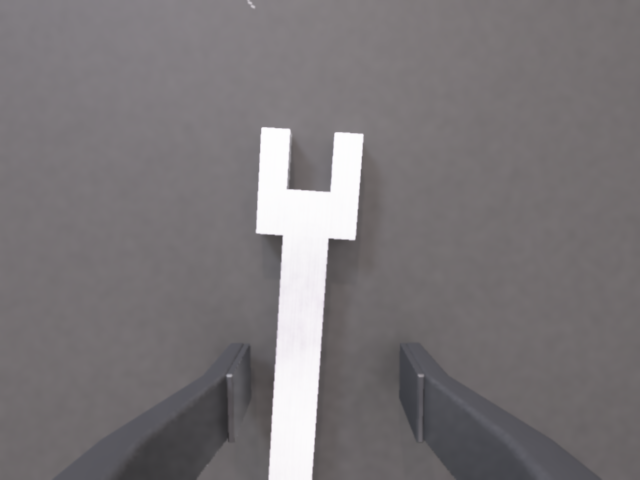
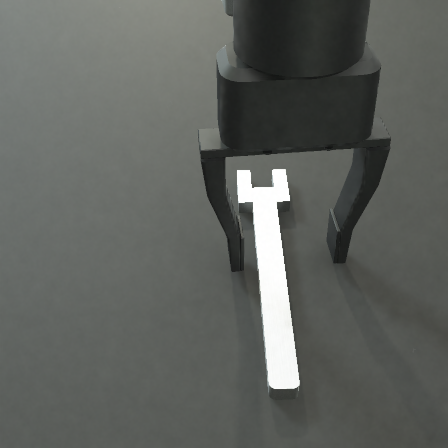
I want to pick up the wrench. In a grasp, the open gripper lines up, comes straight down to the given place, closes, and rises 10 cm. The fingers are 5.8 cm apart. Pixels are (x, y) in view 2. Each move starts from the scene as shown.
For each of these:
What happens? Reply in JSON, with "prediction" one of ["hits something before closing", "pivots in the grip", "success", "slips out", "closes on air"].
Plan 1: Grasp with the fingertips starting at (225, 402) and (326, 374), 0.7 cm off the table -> {"prediction": "pivots in the grip"}
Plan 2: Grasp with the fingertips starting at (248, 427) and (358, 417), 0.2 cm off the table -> {"prediction": "closes on air"}
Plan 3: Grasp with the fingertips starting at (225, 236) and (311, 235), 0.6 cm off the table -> {"prediction": "success"}
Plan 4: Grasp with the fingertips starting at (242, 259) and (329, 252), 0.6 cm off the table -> {"prediction": "success"}
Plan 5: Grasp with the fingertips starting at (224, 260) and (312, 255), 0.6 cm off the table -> {"prediction": "success"}
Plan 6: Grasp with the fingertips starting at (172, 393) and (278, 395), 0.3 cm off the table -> {"prediction": "hits something before closing"}
